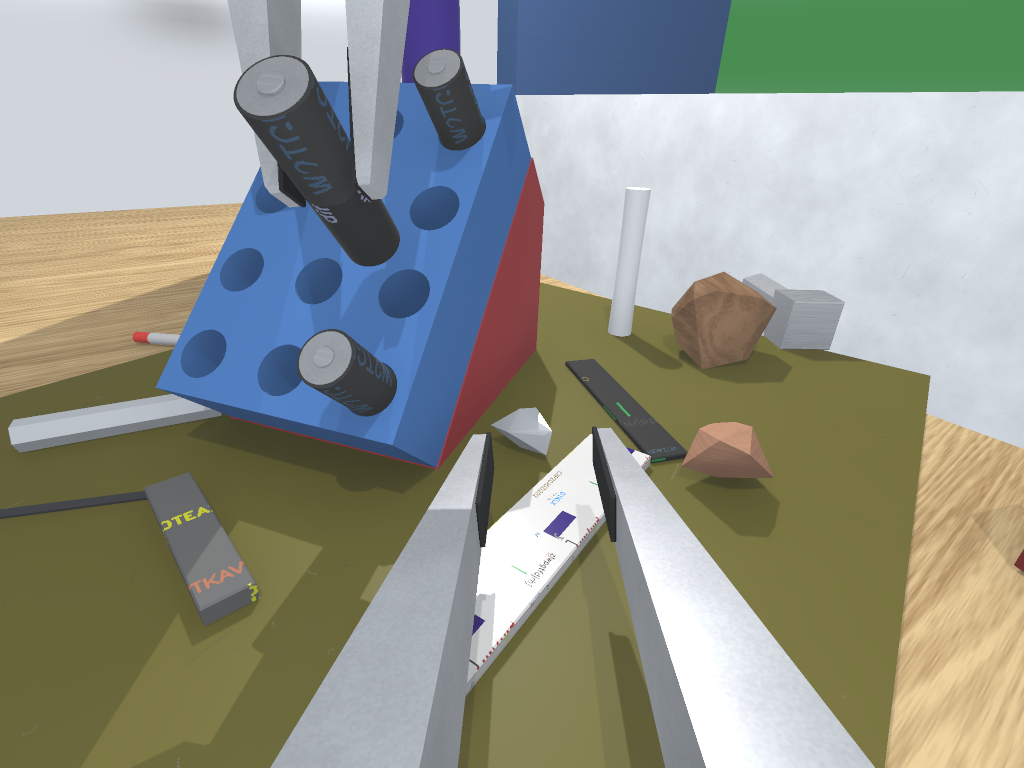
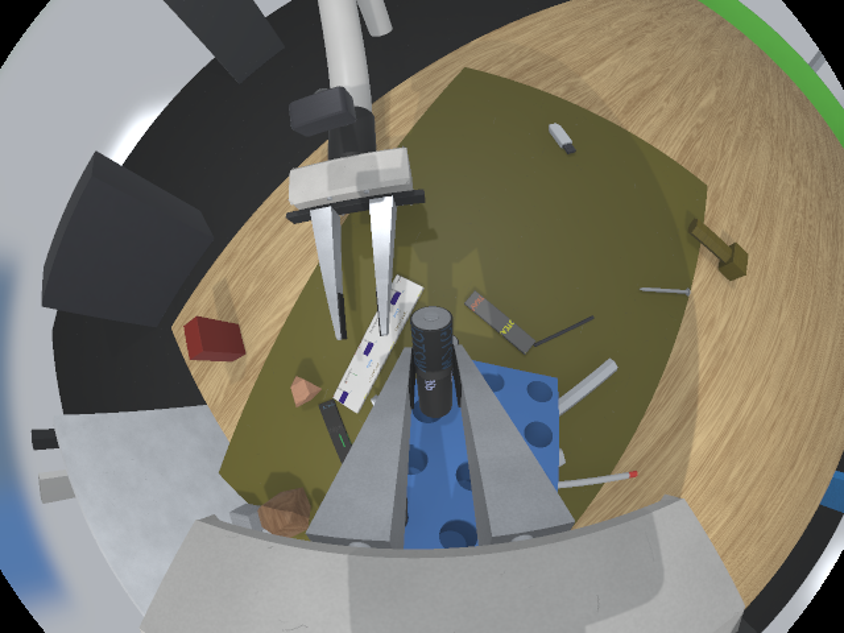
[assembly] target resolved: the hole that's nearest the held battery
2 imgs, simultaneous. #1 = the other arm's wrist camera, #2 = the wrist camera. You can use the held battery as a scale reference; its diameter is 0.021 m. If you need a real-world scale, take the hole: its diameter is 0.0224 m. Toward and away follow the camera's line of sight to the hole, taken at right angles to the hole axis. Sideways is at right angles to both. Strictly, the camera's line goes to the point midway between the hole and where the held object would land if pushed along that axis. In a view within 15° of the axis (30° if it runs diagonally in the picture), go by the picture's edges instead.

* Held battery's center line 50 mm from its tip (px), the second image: x=432, y=348
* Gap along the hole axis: 21.2 mm
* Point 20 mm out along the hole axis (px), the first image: x=381, y=267
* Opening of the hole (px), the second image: x=427, y=410
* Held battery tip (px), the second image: x=435, y=405
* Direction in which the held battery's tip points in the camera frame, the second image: [0.07, 0.80, 0.59]
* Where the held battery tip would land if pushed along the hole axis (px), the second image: x=433, y=422
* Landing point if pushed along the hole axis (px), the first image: x=396, y=272
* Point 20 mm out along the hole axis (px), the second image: x=429, y=393
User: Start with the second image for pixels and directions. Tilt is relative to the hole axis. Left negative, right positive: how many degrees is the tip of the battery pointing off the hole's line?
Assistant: 6.3°
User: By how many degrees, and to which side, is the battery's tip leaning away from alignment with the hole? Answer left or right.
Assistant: 6.3 degrees, right
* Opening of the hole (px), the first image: x=403, y=293
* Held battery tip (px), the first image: x=373, y=242
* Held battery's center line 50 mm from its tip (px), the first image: x=310, y=144
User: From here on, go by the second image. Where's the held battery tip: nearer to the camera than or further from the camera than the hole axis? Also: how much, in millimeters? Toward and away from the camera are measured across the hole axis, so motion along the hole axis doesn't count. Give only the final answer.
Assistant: Nearer, 10.0 mm
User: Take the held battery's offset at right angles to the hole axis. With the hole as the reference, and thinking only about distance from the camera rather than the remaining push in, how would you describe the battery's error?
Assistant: Closer to the camera than the target
